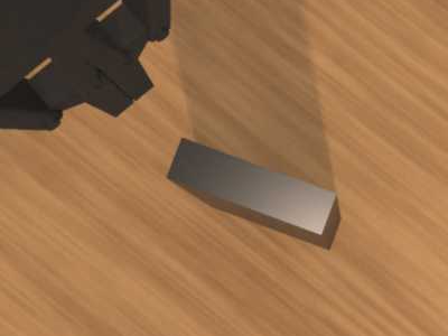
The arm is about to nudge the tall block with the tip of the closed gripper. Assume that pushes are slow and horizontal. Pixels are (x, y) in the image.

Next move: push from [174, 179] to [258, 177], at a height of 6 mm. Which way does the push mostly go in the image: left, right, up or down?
right

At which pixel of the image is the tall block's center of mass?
[265, 201]

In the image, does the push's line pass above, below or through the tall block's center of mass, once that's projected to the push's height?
Above it

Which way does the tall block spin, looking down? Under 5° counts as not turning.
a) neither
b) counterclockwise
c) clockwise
c
